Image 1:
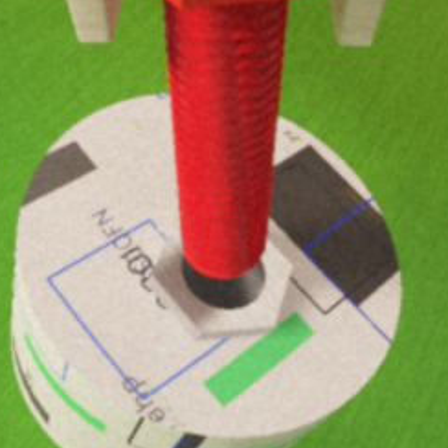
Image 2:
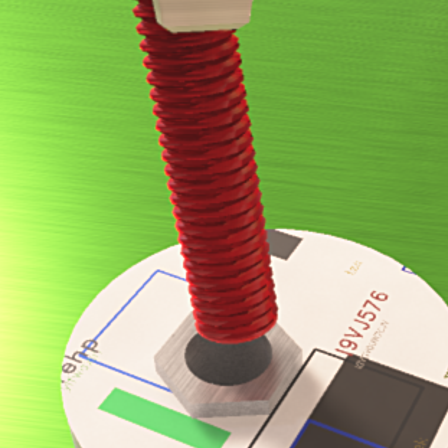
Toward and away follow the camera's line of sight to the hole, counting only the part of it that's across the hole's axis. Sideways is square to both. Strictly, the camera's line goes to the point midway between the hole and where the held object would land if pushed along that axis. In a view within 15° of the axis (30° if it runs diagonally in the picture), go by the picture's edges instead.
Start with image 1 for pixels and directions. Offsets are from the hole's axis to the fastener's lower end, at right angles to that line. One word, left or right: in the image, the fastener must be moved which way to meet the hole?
right
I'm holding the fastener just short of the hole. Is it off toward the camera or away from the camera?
It's off away from the camera.
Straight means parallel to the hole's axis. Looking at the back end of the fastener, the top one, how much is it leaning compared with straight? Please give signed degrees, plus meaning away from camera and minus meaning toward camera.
-7°
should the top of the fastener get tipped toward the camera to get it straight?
no
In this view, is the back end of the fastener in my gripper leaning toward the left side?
Yes
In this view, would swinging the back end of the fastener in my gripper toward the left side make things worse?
Yes
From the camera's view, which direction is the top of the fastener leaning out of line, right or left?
Left
